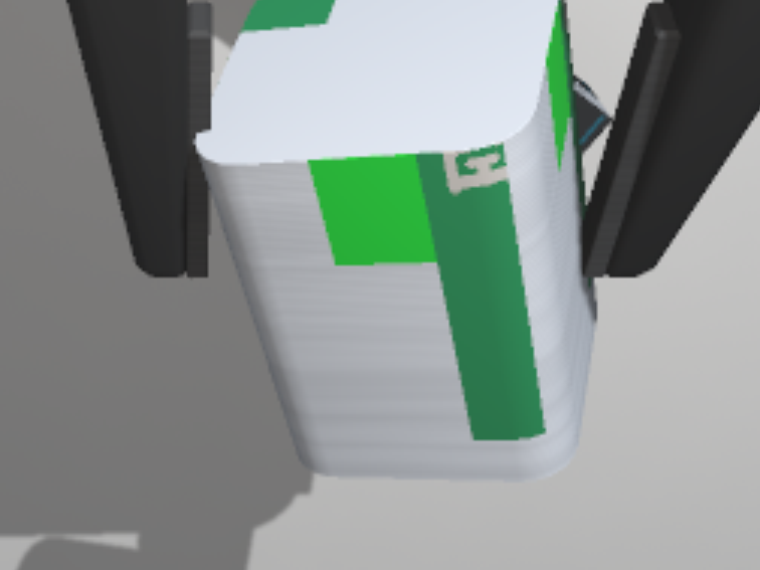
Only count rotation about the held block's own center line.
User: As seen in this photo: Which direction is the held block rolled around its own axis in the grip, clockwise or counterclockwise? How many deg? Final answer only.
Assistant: 16° clockwise
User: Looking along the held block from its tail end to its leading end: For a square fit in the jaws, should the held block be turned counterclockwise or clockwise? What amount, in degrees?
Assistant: 16° counterclockwise
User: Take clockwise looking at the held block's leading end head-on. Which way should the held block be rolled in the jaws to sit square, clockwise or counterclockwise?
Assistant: clockwise
